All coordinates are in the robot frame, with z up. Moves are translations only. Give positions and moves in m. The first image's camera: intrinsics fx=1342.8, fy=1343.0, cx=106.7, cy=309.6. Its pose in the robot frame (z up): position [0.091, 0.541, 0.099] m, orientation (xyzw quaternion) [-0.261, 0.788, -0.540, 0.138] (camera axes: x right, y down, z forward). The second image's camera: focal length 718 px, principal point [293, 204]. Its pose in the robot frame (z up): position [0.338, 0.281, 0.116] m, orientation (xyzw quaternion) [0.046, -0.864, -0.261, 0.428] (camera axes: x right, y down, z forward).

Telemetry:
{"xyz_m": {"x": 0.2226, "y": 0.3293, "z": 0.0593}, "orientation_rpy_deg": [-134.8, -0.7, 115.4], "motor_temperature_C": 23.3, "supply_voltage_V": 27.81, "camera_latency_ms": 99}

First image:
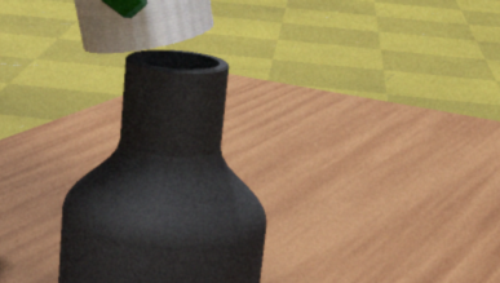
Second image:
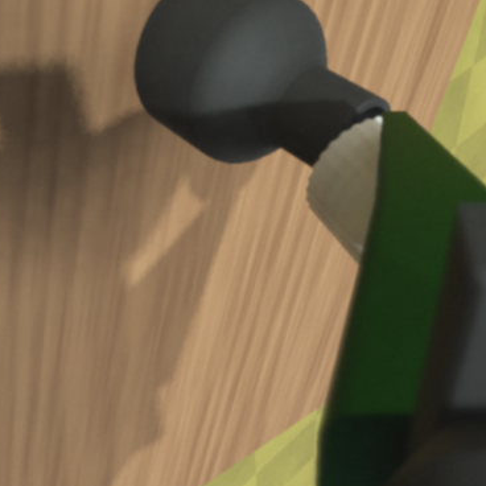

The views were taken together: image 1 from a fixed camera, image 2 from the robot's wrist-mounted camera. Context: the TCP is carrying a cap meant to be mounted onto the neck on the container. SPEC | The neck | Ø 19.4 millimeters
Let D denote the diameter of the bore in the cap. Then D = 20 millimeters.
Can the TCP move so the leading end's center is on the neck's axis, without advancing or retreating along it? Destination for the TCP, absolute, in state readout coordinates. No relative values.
{"x": 0.2180, "y": 0.3259, "z": 0.0593}
